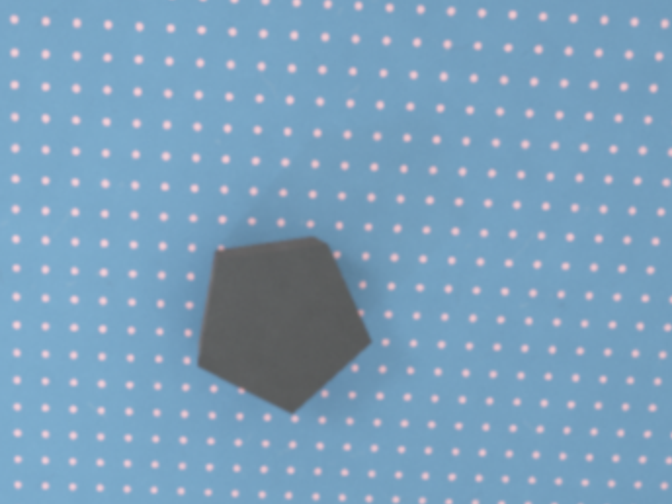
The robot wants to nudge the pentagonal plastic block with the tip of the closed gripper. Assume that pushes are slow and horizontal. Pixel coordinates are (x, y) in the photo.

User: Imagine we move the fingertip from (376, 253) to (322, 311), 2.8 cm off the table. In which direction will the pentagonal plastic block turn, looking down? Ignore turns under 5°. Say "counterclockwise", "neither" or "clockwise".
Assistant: clockwise
